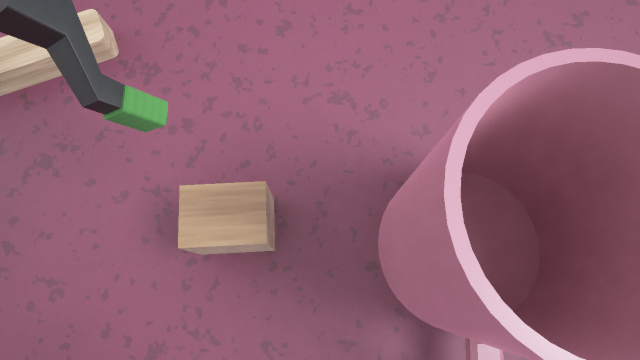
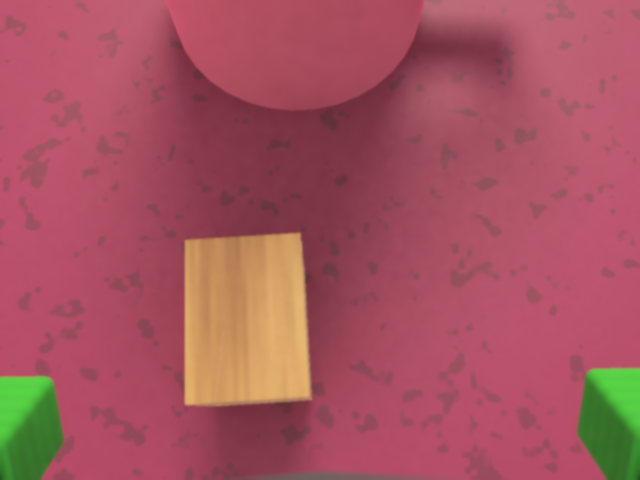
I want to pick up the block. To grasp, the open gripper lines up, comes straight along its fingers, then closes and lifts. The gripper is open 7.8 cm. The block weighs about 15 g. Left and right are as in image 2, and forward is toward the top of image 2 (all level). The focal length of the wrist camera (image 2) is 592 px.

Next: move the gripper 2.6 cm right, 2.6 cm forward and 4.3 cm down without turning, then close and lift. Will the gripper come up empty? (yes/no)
yes

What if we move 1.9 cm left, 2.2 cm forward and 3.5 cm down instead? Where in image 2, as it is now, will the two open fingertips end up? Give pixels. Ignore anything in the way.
(53, 306) and (412, 301)
